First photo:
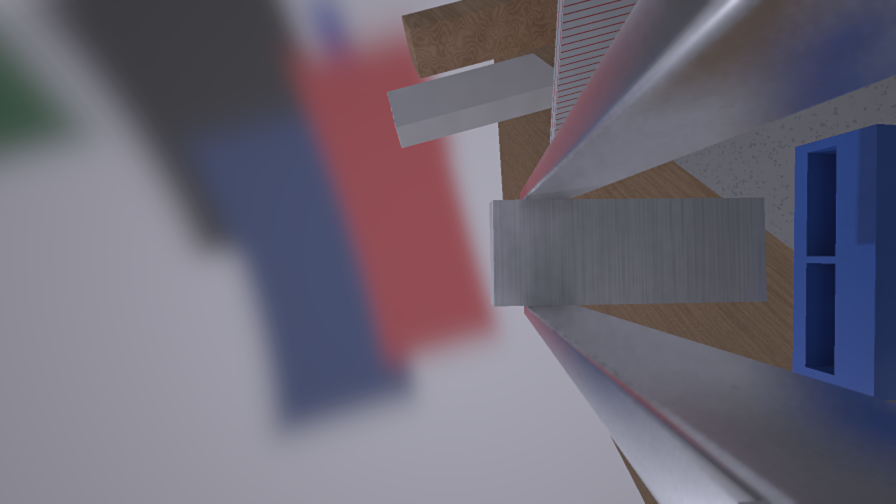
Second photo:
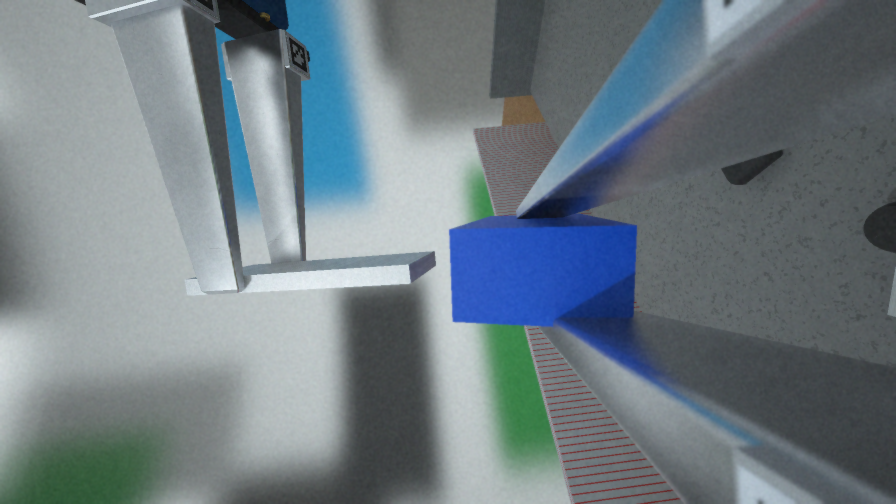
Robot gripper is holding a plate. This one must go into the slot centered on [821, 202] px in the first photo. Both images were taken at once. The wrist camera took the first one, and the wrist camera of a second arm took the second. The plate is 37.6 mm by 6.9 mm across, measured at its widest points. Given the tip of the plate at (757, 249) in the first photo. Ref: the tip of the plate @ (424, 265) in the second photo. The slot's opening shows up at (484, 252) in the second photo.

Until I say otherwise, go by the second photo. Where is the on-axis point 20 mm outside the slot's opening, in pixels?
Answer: (441, 252)

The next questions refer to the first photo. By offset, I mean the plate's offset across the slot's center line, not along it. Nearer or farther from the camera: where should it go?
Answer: nearer

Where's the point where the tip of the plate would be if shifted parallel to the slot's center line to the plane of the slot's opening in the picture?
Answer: (811, 250)

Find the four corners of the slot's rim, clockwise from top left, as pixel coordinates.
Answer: (807, 152), (836, 145), (835, 256), (806, 256)

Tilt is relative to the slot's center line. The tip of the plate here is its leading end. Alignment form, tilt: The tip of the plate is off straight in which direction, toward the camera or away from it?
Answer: The tip is off straight by 3° toward the camera.

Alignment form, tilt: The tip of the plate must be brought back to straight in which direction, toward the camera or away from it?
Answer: The tip must be brought back 3° away from the camera.

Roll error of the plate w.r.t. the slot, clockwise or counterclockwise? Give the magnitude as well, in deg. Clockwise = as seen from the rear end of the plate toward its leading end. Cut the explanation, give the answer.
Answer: 0 degrees

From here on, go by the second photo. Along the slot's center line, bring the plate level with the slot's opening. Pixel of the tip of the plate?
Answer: (479, 265)

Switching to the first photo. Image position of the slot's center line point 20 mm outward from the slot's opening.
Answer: (771, 201)

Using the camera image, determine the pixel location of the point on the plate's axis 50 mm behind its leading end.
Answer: (624, 251)

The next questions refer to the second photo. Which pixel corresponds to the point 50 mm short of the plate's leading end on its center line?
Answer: (316, 272)

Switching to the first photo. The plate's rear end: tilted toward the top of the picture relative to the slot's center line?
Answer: No

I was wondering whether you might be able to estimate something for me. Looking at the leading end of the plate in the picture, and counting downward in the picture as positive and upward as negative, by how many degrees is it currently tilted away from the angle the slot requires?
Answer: -2°

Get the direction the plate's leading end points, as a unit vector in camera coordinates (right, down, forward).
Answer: [1.00, -0.01, 0.03]
